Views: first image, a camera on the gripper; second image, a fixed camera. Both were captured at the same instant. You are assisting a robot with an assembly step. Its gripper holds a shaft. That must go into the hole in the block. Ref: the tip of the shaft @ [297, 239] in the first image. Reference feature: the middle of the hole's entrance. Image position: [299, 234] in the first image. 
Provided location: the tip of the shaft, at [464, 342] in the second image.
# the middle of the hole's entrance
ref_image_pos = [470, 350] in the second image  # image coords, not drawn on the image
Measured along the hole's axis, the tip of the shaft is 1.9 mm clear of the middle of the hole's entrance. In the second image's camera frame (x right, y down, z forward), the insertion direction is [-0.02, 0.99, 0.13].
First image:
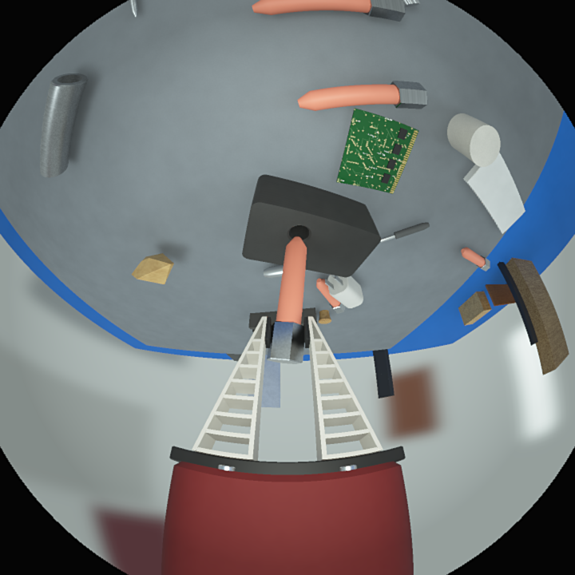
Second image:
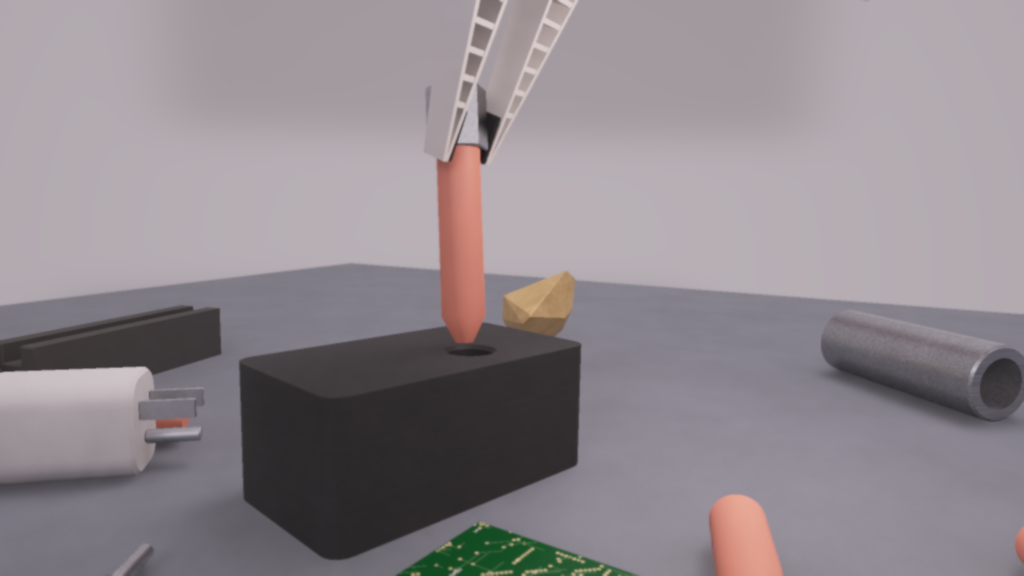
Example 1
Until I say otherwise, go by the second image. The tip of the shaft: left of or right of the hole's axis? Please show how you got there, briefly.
Leading end at [464, 342], hole at [470, 350]
Gap along the axis ≈ 1.9 mm
Pushed straight in, it lands at [464, 348]
Its miss has a component of 5.7 px left
Scale that way ≈ 3.04 px/mm
Offset = 5.7 / 3.04 = 1.9 mm
Answer: Left
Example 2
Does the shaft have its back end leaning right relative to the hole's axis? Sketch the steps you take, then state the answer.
Leading end at [464, 342]
50 mm back along its center line: [459, 192]
If it were straight, that would be at [465, 190]
The difference has a component of 6.5 px left
At about 3.06 px/mm, that's 6.5 / 3.06 = 2.1 mm
Its back end leans asin(2.1 / 50) = 2° that way, so its leading end points right
Answer: No
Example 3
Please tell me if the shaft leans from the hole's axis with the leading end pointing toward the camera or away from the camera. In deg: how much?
Toward, 9 deg
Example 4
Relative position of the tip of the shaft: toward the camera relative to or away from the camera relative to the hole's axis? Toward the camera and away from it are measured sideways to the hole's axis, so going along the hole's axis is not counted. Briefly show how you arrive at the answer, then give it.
The second image: leading end at [464, 342], hole at [470, 350]
The first image: leading end at [297, 239], hole at [299, 234]
Let g be the gap along the axis, d the offset away from the second image's camera, and s the offset to the right in the second image
s ≈ -1.9 mm
In the second image it looks 2.5 mm out along the axis: 0.97 g + 0.22 d = 2.5
In the first image it looks -1.6 mm across the axis (right is positive): -0.89 d - 0.46 s = -1.6
Solving: g = 1.9 mm, d = 2.8 mm
Answer: Away
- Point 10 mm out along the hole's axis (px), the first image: [299, 243]
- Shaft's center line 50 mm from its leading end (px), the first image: [290, 303]
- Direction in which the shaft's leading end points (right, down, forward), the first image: [0.11, -0.89, 0.45]
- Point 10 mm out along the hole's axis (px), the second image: [470, 320]
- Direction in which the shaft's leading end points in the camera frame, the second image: [0.03, 1.00, -0.02]
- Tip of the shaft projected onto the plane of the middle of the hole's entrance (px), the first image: [297, 237]
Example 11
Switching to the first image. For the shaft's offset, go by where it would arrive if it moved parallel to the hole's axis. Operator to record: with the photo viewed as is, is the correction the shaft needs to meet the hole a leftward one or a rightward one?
Rightward
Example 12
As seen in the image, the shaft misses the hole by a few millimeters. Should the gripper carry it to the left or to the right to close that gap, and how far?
To the right, 1.6 mm
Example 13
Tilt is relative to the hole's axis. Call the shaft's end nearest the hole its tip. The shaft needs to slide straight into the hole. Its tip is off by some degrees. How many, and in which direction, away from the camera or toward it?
6 degrees, toward the camera.
